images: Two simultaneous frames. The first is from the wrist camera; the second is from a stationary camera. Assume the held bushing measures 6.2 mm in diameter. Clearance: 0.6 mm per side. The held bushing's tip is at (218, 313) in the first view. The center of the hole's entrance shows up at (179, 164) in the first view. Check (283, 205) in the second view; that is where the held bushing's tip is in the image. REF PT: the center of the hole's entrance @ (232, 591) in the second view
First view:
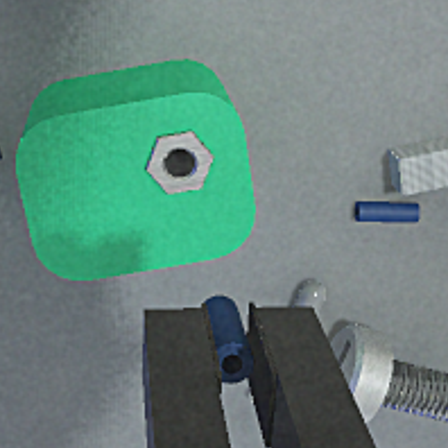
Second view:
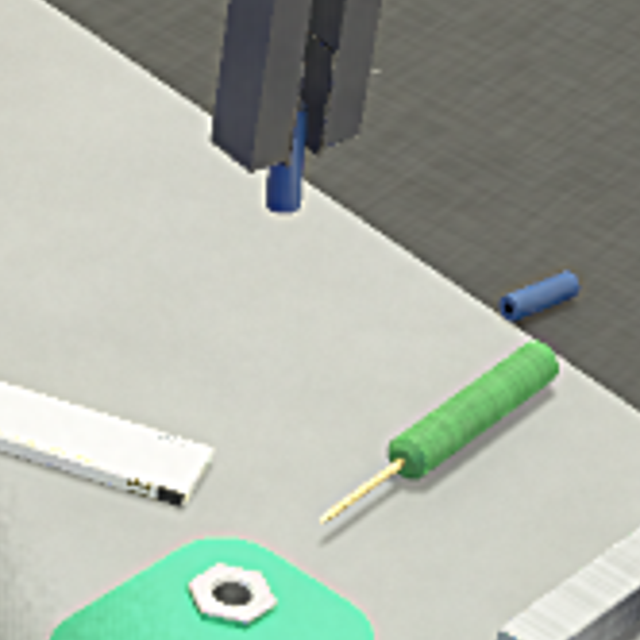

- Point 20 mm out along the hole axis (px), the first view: (186, 191)
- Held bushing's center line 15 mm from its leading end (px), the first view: (228, 351)
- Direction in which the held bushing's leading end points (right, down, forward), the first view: [0.02, -0.19, 0.98]
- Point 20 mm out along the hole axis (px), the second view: (246, 509)
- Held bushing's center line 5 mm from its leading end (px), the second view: (284, 179)
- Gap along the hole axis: 85.9 mm
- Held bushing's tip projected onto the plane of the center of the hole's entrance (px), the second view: (221, 582)
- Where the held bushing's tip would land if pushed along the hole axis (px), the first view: (179, 152)
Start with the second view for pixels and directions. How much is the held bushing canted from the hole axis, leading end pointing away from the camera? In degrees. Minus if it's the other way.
-4
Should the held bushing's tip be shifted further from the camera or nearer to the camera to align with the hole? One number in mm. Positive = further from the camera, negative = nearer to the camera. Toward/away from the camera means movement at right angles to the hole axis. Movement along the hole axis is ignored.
-2.1
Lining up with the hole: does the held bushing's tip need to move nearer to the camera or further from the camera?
Nearer
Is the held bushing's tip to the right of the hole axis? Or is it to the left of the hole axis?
Left
